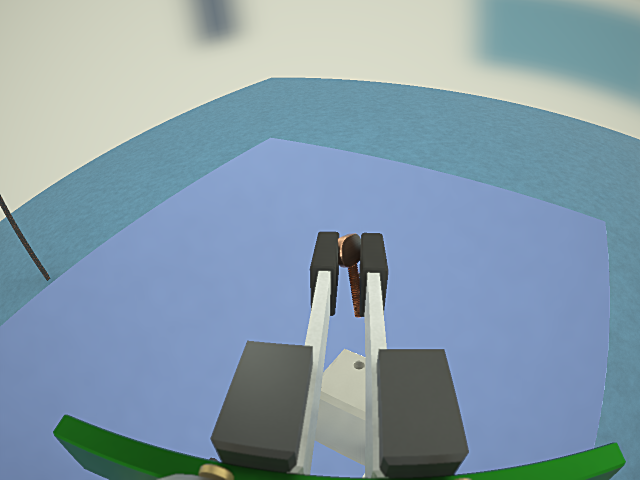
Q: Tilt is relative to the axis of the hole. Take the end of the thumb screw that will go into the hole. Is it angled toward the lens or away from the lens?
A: Toward the lens

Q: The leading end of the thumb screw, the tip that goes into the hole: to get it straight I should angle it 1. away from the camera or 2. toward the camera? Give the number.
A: 1

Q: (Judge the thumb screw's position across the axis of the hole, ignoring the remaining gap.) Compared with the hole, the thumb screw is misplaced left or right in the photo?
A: Left

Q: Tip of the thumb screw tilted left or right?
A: Right
